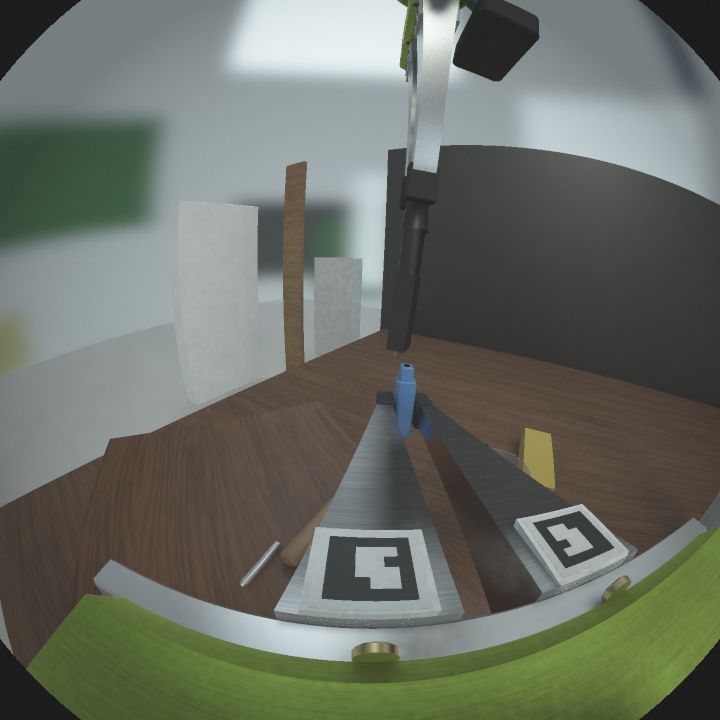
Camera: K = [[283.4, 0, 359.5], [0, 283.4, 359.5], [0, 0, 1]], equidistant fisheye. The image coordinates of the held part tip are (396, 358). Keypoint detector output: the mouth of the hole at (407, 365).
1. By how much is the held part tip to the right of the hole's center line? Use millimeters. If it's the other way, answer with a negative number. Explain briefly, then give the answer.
Tip at (396, 358), hole at (407, 365)
Gap along the axis ≈ 1.0 mm
Pushed straight in, it lands at (396, 360)
Its miss has a component of 10.8 px to the left
Scale that way ≈ 2.25 px/mm
Offset = 10.8 / 2.25 = 4.8 mm
Final answer: -4.8
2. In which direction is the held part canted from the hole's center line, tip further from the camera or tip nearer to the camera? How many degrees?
further, 7°
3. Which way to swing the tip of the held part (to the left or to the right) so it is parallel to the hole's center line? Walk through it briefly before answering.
Tip at (396, 358)
50 mm back along its center line: (412, 247)
If it were straight, that would be at (402, 248)
The difference has a component of 10.0 px to the right
At about 2.28 px/mm, that's 10.0 / 2.28 = 4.4 mm
Its back end leans asin(4.4 / 50) = 5° that way, so its tip points to the left
Final answer: right
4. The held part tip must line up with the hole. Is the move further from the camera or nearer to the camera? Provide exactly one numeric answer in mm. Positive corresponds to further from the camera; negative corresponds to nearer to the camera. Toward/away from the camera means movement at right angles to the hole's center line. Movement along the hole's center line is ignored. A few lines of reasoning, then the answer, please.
Tip at (396, 358), hole at (407, 365)
Gap along the axis ≈ 1.0 mm
Pushed straight in, it lands at (396, 360)
Its miss has a component of 4.5 px further from the camera
Scale that way ≈ 0.46 px/mm
Offset = 4.5 / 0.46 = 9.8 mm
Final answer: -9.8
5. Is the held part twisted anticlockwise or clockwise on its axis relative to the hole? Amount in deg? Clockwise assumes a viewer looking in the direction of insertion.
Unclear from this view: somewhere between 45° clockwise and 5° clockwise. A closer look or another angle would help.
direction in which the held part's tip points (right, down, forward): [-0.11, 0.94, 0.33]
